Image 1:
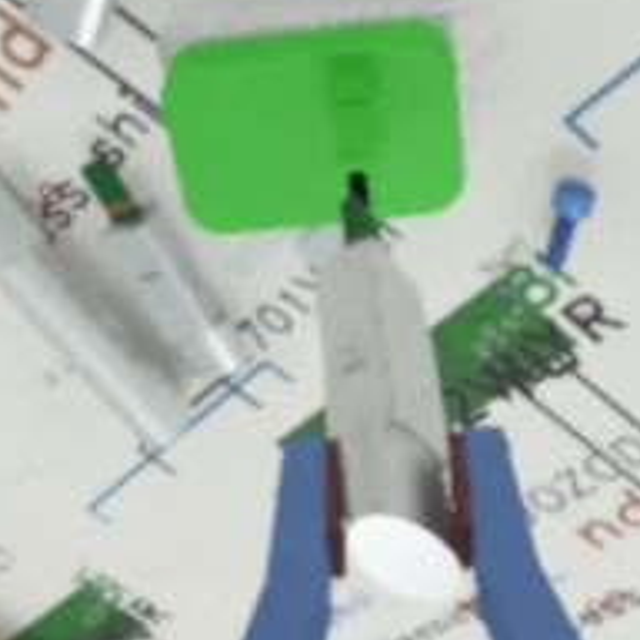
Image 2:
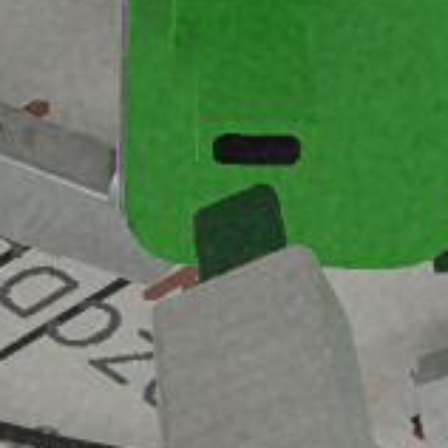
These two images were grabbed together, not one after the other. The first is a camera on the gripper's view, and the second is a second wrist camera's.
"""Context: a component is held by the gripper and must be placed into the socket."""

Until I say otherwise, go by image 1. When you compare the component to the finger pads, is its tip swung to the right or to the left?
left
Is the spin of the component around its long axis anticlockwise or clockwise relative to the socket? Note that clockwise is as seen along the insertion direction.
anticlockwise
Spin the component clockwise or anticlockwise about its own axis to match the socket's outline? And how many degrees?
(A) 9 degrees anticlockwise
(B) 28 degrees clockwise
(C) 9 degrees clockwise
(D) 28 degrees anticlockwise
B
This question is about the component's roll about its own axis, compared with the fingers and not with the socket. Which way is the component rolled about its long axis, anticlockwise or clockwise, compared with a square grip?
anticlockwise
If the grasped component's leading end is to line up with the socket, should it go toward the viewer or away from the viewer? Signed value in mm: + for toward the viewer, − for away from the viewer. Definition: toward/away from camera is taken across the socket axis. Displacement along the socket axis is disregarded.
-2.8
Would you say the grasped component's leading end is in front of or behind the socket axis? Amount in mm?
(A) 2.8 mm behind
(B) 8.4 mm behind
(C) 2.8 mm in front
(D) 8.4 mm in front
C
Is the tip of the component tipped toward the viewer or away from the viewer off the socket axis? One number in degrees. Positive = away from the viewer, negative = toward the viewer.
-1
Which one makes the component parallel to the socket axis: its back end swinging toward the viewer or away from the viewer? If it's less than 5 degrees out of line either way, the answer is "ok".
ok
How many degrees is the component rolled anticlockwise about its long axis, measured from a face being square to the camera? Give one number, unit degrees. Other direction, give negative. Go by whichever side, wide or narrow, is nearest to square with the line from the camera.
+27
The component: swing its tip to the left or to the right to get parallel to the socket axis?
right
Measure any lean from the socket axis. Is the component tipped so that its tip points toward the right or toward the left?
Its tip points toward the left.
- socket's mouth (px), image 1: (358, 191)
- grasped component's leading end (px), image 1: (359, 213)
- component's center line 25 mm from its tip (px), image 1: (371, 304)
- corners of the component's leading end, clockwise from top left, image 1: (337, 202), (353, 192), (380, 224), (364, 233)
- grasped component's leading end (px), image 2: (235, 208)
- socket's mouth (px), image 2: (256, 150)
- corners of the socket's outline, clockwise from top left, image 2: (213, 133), (302, 135), (299, 166), (211, 164)
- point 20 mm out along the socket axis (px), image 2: (267, 264)
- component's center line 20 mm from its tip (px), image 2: (251, 322)
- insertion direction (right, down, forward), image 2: [-0.07, -0.68, 0.73]
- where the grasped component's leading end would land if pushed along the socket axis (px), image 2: (230, 147)
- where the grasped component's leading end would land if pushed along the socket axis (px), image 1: (358, 179)
